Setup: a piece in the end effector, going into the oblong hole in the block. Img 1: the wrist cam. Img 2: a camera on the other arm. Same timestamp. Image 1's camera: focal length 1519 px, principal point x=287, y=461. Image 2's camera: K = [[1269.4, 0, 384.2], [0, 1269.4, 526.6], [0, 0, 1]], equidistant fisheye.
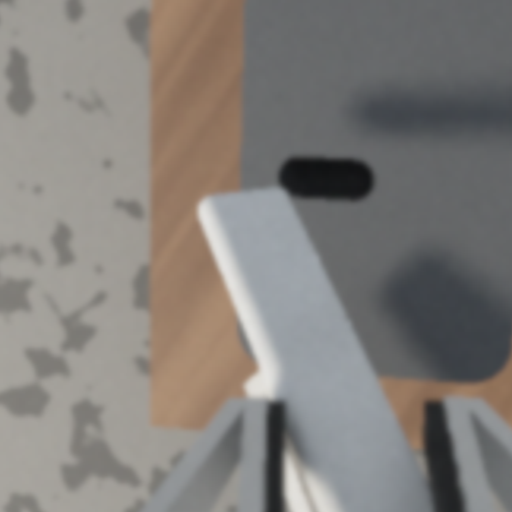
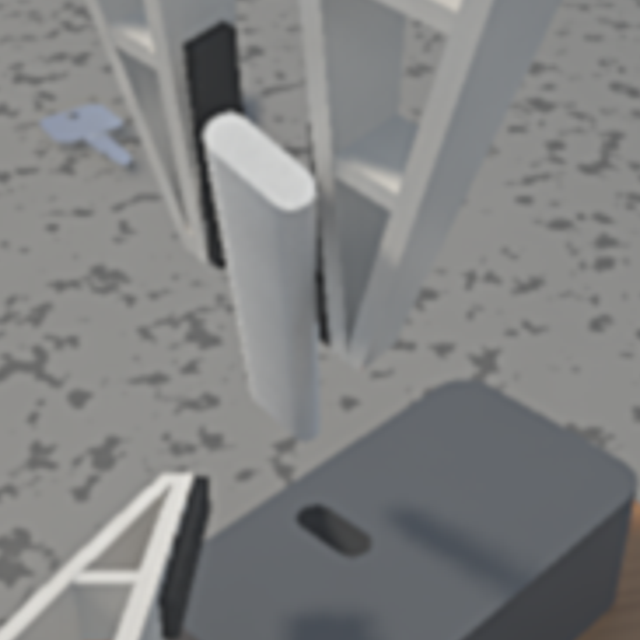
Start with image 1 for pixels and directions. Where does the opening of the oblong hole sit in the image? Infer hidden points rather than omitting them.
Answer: x=326, y=178
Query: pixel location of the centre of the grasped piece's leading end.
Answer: x=243, y=205
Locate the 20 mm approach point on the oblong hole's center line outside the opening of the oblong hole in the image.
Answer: x=304, y=204
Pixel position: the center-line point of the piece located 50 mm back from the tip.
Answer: x=364, y=475
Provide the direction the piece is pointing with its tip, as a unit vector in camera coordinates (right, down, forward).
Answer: [-0.26, -0.66, 0.70]
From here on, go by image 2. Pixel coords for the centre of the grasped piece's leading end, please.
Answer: x=285, y=409
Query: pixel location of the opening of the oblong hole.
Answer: x=333, y=530
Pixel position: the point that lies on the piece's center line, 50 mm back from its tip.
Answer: x=269, y=259
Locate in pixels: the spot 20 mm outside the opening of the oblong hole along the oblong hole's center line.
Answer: x=330, y=421
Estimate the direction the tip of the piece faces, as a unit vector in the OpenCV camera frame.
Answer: [-0.04, 0.21, 0.98]
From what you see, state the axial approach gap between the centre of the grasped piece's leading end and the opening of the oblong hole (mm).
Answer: 18 mm
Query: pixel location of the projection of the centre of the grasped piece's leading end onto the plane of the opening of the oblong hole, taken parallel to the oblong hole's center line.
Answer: x=291, y=507
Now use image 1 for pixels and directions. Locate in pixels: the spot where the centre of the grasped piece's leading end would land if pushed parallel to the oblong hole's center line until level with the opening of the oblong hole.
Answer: x=268, y=182
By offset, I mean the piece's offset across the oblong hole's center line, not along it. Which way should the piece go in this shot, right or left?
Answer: It should go right.
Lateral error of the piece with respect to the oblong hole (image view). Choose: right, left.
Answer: Left
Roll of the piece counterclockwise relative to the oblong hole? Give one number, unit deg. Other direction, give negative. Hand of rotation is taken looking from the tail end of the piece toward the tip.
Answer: 1
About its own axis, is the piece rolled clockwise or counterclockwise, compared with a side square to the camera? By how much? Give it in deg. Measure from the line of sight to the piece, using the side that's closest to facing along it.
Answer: clockwise, 21°
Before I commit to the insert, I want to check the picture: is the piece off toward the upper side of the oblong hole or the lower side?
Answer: It's off toward the lower side in the picture.
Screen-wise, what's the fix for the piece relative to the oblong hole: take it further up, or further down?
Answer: Take it further up on the screen.
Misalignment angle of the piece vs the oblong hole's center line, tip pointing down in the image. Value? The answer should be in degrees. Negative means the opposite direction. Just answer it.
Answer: -23
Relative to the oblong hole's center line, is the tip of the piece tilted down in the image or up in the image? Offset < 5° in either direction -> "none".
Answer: up
